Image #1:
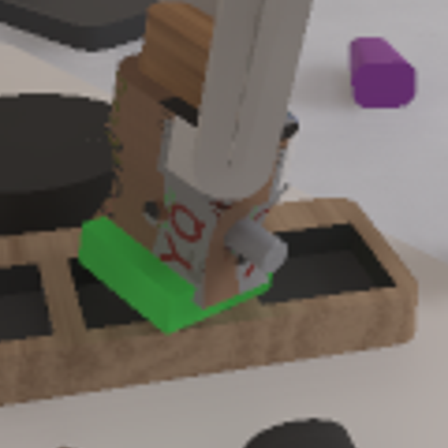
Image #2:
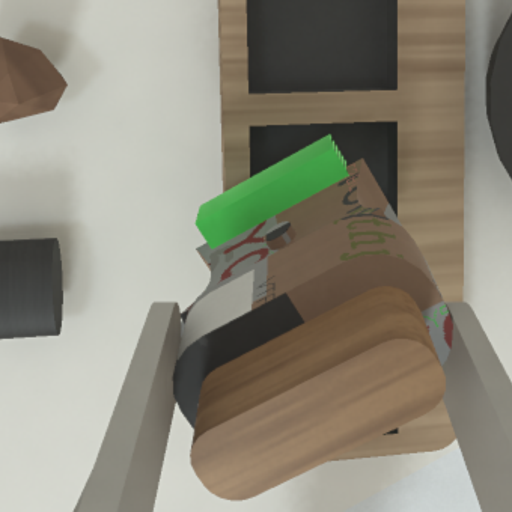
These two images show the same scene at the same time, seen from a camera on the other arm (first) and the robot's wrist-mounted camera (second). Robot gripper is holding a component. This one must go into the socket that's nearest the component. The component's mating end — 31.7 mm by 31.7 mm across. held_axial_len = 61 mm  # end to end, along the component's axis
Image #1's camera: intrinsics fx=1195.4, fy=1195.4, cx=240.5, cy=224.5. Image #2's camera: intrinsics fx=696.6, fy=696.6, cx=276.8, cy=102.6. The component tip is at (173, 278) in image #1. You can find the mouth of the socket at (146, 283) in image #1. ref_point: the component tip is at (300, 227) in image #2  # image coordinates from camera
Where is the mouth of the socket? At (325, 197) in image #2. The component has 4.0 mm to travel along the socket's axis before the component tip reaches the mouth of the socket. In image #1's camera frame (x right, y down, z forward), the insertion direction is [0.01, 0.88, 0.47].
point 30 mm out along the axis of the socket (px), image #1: (140, 168)
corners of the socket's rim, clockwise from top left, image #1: (66, 258), (199, 241), (231, 309), (85, 330)
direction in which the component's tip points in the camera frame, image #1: [-0.18, 0.83, 0.53]
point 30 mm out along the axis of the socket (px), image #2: (357, 234)
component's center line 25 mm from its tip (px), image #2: (305, 284)
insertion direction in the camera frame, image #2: [-0.13, -0.09, 0.99]
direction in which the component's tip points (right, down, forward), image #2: [0.00, -0.25, 0.97]
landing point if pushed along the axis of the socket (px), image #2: (298, 222)
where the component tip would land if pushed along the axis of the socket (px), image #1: (173, 293)
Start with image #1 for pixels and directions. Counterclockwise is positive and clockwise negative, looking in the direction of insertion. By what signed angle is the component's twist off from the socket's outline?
+30°
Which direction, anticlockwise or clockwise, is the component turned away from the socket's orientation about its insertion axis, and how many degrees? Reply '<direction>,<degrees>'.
anticlockwise,30
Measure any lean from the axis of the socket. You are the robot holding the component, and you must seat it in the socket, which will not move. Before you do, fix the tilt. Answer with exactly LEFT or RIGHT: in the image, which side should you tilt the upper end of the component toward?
LEFT
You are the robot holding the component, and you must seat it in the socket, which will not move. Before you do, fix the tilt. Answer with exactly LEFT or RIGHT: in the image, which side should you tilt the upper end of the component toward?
LEFT
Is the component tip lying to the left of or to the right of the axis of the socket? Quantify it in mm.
6.4 mm right
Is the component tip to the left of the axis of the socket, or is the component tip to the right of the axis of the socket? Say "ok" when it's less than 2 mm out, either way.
right
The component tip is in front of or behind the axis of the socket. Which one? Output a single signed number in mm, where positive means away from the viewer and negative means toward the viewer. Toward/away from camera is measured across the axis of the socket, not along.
-5.2
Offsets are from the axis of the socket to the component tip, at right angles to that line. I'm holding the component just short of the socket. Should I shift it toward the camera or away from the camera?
I should shift it away from the camera.
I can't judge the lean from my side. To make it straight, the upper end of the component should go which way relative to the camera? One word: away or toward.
away
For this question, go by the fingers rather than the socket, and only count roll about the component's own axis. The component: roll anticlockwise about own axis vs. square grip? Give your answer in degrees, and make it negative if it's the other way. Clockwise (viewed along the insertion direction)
30
